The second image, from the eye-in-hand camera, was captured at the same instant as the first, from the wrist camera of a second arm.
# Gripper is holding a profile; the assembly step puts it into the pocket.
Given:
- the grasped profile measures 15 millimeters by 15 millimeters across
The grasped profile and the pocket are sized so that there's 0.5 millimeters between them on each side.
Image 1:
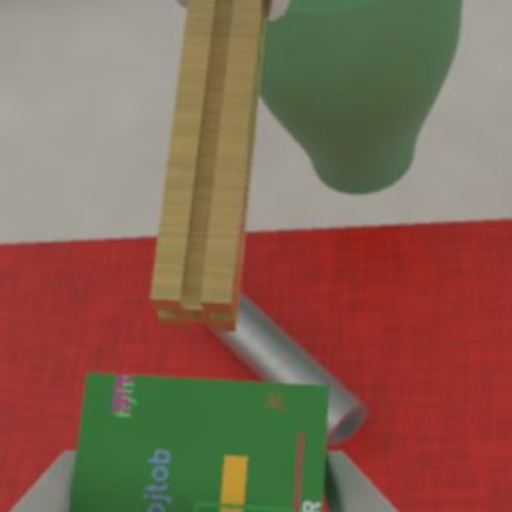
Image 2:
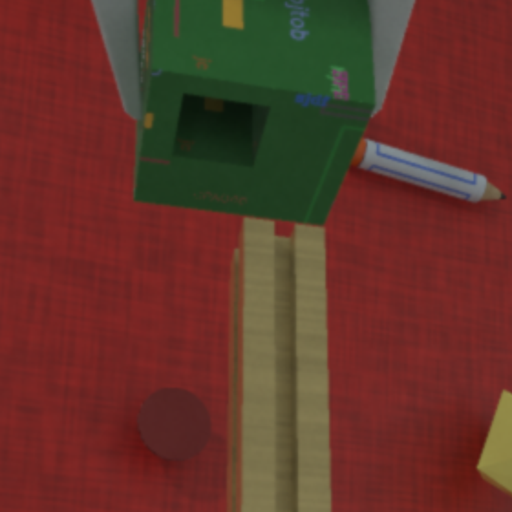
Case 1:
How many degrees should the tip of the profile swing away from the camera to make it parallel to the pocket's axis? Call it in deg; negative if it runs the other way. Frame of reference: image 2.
1

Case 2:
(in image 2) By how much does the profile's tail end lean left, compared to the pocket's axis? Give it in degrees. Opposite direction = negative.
1

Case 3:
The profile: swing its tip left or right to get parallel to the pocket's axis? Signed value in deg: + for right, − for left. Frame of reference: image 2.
-1

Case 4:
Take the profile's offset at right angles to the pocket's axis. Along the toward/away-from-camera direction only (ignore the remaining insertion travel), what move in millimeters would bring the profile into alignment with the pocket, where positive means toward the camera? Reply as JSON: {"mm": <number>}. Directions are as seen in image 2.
{"mm": 10}

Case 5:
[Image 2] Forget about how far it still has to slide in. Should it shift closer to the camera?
Yes

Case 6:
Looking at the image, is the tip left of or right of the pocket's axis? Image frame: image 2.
right

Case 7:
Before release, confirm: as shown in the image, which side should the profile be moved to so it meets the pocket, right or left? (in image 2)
Left

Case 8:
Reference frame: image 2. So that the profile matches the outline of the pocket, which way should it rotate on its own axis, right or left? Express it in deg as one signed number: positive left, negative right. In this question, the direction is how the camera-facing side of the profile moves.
-1
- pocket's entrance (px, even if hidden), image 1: (248, 399)
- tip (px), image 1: (194, 315)
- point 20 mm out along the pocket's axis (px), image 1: (257, 293)
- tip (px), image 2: (275, 247)
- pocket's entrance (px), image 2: (219, 131)
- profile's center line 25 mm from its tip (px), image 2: (276, 364)
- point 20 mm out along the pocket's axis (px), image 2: (219, 220)
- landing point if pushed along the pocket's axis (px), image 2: (274, 170)
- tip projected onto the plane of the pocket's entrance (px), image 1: (185, 406)

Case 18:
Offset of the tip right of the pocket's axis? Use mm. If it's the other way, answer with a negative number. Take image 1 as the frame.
-11

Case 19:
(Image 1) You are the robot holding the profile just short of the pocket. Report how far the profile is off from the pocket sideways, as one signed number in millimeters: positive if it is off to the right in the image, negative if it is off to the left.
-11 mm

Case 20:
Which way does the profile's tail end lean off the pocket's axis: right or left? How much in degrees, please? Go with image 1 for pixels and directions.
right, 1 degree

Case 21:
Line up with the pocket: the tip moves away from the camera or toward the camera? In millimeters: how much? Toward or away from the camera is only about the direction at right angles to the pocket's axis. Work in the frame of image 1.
toward, 9 mm

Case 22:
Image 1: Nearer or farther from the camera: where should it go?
nearer
